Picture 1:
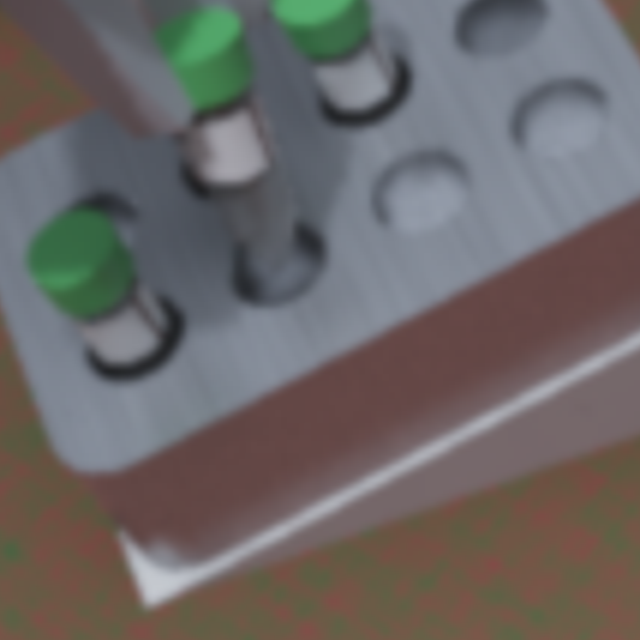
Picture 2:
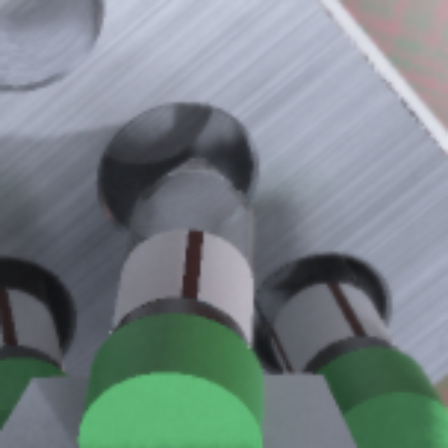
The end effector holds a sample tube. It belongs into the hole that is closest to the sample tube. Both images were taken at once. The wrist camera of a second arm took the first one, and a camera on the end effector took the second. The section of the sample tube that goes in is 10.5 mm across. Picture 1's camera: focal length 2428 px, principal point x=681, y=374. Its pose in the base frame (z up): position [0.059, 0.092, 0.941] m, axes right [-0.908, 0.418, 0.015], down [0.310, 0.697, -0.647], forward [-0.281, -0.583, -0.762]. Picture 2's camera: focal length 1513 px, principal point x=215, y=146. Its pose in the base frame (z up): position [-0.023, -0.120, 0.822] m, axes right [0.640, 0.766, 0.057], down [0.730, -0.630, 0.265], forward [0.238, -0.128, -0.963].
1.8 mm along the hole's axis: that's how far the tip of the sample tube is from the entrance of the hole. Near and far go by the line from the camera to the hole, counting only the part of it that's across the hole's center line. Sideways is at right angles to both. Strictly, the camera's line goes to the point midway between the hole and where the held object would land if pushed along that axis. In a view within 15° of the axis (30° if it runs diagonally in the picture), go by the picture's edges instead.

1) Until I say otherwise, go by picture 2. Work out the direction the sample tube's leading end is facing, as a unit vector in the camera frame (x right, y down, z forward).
[0.04, -0.49, 0.87]

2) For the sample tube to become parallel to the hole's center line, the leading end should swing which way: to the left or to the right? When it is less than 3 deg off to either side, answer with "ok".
Left

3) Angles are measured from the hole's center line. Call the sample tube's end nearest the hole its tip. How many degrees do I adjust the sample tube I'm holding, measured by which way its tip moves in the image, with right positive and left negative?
-15°

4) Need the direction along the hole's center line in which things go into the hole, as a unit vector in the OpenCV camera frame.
[-0.22, -0.44, 0.87]

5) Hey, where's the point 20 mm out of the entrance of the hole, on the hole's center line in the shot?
x=228, y=291

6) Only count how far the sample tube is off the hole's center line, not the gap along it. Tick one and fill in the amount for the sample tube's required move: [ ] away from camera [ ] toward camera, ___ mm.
Away from camera, 0.9 mm

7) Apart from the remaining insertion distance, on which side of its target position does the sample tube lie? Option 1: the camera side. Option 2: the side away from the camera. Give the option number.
1

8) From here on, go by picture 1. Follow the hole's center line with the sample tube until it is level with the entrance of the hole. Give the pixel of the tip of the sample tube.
x=283, y=272

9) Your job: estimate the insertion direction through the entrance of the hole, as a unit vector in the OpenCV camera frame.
[0.22, 0.54, 0.81]

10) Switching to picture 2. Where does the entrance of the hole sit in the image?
x=178, y=176

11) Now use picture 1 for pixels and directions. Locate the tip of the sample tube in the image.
x=279, y=265

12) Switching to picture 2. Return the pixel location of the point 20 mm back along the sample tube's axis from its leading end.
x=185, y=296

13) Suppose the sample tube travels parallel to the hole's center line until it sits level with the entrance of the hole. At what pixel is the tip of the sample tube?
x=194, y=160

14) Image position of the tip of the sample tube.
x=199, y=169

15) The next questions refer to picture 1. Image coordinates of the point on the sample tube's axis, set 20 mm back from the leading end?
x=235, y=148

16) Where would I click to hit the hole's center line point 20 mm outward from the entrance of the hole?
x=224, y=175

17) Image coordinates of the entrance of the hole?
x=277, y=263

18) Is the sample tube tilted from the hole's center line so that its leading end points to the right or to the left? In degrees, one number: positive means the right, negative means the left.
-9

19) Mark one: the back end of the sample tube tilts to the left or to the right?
right
